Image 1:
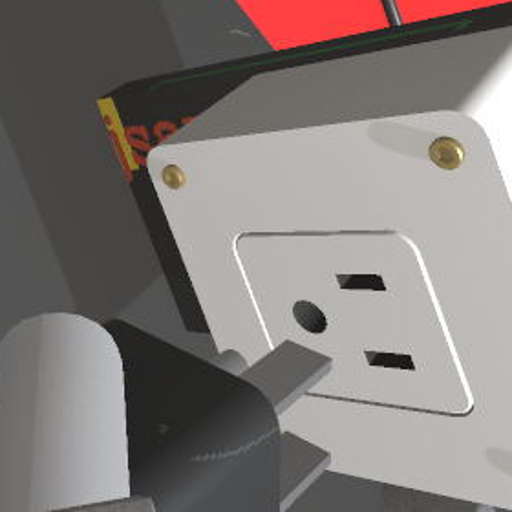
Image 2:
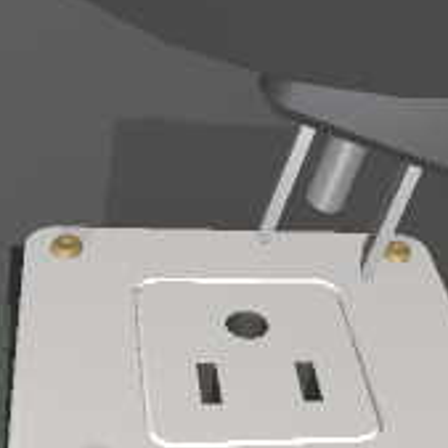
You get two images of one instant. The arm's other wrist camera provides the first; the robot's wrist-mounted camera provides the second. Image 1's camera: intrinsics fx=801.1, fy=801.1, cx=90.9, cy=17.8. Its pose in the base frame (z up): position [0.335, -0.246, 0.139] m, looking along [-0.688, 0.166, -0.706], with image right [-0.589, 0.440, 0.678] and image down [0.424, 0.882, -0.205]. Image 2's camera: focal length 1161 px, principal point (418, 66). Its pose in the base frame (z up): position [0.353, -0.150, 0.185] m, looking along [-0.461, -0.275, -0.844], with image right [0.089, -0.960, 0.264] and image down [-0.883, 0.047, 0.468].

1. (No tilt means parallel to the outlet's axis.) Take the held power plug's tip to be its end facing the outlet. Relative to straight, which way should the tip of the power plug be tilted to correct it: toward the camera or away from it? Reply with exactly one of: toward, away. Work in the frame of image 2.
away

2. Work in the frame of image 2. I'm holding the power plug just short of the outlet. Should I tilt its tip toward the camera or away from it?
Away from the camera.
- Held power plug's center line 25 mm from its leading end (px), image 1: (147, 485)
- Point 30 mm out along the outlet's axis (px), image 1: (242, 456)

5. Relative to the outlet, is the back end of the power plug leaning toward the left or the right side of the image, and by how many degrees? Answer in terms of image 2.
Toward the right side, 10 degrees
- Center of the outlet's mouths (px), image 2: (253, 354)
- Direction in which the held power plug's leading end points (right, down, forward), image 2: [-0.38, 0.86, 0.33]
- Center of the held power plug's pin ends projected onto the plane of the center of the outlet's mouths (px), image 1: (343, 292)
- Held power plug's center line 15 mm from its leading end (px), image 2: (363, 123)
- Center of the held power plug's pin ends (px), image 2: (318, 227)
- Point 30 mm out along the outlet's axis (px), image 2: (292, 158)
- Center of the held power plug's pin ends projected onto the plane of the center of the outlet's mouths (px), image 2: (289, 363)

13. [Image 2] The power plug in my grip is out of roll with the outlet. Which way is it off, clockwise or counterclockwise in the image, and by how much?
Clockwise, by 17°.

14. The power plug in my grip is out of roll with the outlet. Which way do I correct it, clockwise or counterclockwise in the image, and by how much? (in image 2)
Counterclockwise, by 17°.
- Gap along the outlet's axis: 21 mm
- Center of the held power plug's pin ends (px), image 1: (274, 382)
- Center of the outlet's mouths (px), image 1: (343, 319)
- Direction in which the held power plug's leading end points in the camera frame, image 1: [0.71, -0.13, 0.69]

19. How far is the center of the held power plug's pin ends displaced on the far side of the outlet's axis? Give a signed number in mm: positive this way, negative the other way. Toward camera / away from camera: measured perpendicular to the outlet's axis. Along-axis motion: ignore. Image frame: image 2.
0

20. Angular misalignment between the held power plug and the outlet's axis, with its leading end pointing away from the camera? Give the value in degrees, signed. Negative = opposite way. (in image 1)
6

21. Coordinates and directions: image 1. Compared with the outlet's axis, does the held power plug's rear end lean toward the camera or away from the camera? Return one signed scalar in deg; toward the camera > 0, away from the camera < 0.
6
